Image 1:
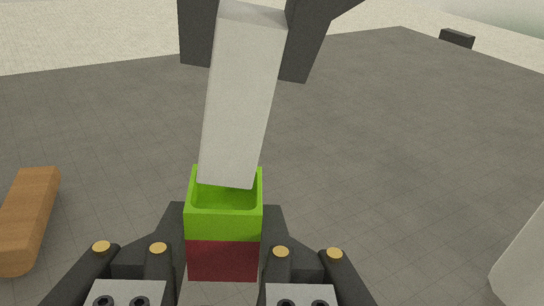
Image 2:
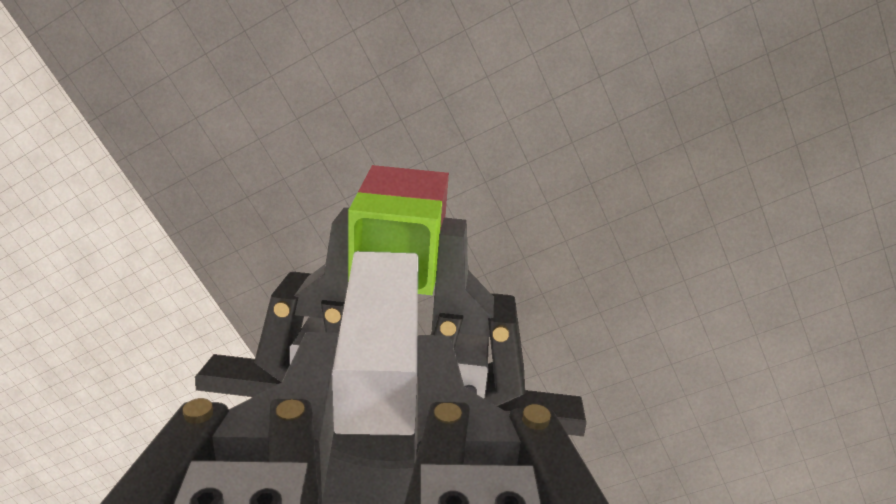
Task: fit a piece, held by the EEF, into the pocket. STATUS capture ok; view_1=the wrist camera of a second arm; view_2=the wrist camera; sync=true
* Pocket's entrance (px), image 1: [225, 187]
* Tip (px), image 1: [225, 169]
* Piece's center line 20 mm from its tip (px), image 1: [235, 111]
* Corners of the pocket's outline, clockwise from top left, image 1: [197, 166], [257, 168], [257, 210], [189, 208]
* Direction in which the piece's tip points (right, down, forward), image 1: [-0.20, 0.80, 0.56]
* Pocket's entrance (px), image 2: [391, 254]
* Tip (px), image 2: [385, 280]
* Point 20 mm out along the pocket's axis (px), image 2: [377, 294]
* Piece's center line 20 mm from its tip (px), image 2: [381, 324]
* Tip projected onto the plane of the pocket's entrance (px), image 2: [391, 262]
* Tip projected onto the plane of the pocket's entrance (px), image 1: [225, 192]
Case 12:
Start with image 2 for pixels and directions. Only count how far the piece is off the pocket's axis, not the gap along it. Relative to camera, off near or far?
Far
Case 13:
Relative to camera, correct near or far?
Near
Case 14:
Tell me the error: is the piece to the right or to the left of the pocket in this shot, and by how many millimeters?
To the right, 0.7 millimeters
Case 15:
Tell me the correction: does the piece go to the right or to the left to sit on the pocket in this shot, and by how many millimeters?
To the left, 0.7 millimeters
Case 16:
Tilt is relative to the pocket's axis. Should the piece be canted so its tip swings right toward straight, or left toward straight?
Right
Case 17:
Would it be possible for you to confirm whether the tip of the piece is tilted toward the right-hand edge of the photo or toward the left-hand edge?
It is tilted toward the left-hand edge.
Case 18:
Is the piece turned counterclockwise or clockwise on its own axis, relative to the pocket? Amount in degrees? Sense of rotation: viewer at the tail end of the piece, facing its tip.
1 degree counterclockwise
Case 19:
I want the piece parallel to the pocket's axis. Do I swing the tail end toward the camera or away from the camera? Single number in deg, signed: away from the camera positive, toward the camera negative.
+3
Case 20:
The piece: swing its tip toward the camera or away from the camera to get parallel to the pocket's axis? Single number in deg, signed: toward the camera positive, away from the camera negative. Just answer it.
+3
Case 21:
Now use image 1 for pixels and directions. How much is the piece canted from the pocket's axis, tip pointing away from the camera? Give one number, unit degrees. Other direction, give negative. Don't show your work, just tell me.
0
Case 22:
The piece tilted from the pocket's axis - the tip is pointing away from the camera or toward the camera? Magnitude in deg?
0 degrees
